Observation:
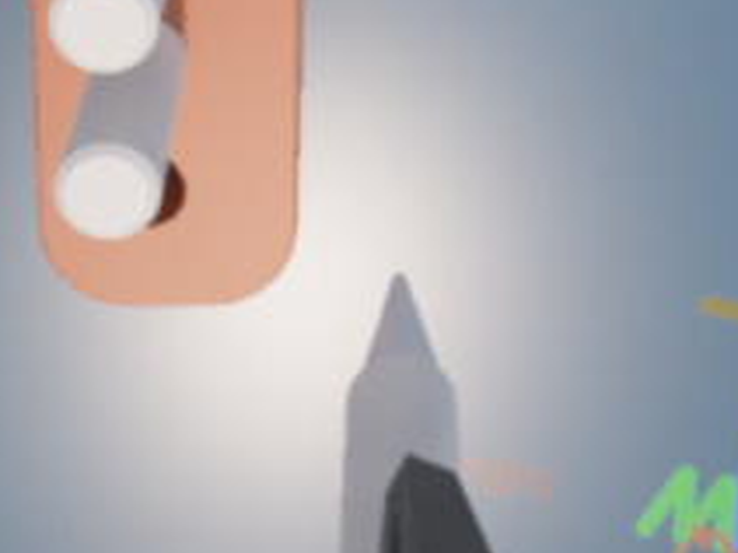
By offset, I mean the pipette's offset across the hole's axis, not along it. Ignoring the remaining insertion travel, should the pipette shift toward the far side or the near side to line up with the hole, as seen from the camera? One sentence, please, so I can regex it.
It should shift toward the far side.

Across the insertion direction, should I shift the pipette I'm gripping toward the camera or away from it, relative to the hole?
I should shift it away from the camera.

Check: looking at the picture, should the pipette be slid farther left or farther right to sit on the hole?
Farther left

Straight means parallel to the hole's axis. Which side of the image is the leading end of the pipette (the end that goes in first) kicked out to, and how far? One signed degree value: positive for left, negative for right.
-2.1°

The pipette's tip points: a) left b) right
b

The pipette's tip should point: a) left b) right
a
